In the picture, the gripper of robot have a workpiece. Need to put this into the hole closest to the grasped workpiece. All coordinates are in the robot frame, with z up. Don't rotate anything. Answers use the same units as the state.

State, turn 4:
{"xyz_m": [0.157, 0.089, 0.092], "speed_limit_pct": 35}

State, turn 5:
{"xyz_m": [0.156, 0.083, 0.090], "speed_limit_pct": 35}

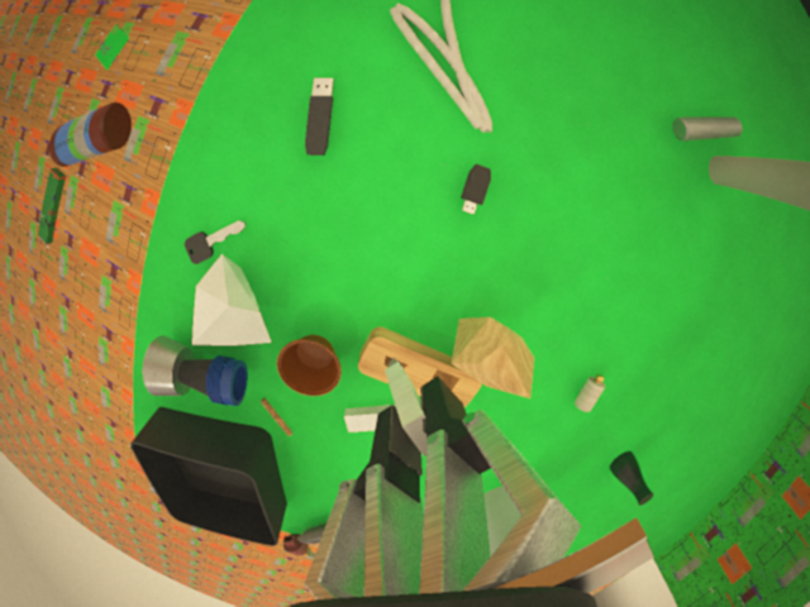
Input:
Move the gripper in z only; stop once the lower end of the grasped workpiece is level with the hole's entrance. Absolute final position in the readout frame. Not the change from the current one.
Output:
[0.156, 0.083, 0.076]

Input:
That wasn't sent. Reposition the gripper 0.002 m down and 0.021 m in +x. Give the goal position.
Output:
[0.177, 0.083, 0.088]

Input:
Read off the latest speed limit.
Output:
35%

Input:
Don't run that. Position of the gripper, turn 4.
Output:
[0.157, 0.089, 0.092]
